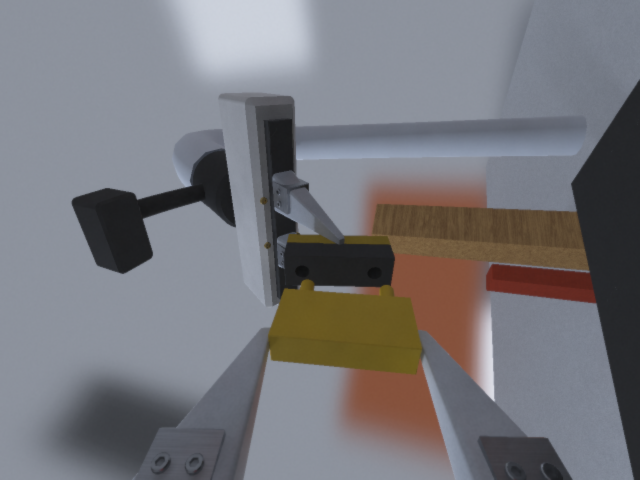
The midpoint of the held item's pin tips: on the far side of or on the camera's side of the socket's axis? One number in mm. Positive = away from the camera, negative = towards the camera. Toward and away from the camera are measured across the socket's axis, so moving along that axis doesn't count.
0
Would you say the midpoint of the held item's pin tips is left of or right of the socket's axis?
Right
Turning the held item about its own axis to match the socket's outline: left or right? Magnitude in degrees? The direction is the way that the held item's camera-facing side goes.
Right, 1 degree
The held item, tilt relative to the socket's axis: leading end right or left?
Right
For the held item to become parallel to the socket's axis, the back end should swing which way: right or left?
Right
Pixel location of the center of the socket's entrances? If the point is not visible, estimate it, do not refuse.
[338, 272]
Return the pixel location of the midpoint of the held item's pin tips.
[346, 287]
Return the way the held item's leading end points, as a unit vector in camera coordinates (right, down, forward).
[0.12, -0.47, 0.87]
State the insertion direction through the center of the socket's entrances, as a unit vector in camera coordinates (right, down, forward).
[0.02, -0.49, 0.87]
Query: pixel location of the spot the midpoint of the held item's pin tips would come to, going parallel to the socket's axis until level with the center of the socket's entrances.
[345, 271]
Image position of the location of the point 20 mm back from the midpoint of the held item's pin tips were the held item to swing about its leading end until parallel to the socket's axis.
[349, 316]
